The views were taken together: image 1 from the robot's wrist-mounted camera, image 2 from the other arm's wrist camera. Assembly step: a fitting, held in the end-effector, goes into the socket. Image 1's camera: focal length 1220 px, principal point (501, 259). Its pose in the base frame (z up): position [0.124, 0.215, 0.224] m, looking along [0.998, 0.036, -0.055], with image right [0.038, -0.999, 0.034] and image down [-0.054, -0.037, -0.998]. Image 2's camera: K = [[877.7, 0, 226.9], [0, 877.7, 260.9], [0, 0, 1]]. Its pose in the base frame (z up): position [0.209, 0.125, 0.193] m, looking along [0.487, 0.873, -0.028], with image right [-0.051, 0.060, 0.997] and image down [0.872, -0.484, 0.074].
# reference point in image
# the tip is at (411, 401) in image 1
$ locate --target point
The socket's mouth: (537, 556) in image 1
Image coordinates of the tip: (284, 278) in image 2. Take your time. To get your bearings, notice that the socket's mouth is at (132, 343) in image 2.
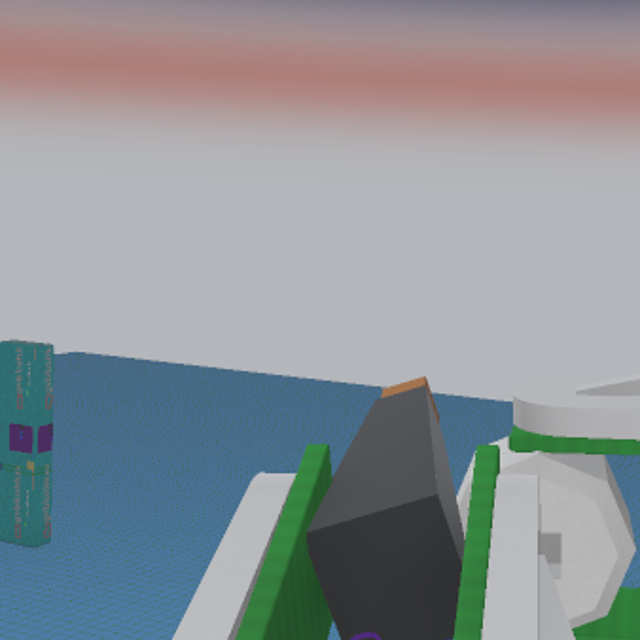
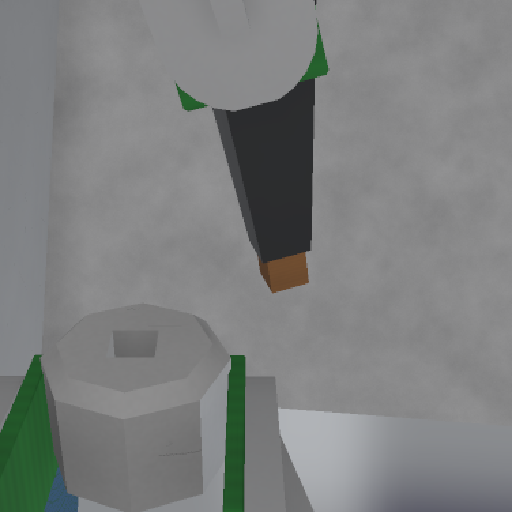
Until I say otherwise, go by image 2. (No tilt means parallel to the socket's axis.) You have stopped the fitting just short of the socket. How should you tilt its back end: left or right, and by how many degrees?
Right, 8°
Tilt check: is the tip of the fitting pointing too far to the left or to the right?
right
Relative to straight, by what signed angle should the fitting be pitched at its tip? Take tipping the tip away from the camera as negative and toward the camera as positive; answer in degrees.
+4°
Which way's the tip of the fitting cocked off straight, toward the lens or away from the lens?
Away
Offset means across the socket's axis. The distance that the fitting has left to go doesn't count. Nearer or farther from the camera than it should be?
farther
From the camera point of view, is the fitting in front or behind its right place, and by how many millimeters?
Behind, 14.2 mm
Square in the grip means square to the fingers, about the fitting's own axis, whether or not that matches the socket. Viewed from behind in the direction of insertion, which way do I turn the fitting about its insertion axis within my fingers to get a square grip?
Clockwise
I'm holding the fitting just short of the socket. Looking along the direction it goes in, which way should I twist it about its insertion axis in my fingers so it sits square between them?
Clockwise
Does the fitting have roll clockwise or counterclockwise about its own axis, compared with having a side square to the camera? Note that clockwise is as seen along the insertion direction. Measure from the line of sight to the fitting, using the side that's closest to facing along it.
counterclockwise
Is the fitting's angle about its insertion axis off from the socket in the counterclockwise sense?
Yes.
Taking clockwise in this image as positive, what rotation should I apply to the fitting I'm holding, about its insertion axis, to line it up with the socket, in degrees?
+16°
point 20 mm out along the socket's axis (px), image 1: (535, 623)
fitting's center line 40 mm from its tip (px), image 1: (395, 562)
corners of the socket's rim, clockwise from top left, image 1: (512, 532), (561, 532), (561, 579), (513, 579)
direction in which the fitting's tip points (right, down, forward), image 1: [-0.04, -0.25, 0.97]
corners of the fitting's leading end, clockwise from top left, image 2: (260, 274), (296, 264), (309, 283), (272, 294)
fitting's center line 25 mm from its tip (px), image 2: (262, 114)
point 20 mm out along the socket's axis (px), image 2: (121, 198)
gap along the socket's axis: 0.6 mm
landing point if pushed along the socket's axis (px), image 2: (284, 282)
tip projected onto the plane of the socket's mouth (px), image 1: (411, 400)
